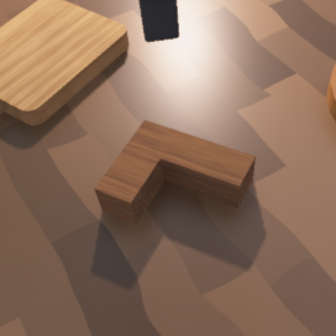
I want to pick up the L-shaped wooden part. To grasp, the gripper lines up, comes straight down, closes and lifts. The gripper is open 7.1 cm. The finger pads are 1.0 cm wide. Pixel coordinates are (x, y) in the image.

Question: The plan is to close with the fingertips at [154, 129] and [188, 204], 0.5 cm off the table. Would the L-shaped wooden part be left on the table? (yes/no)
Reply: no
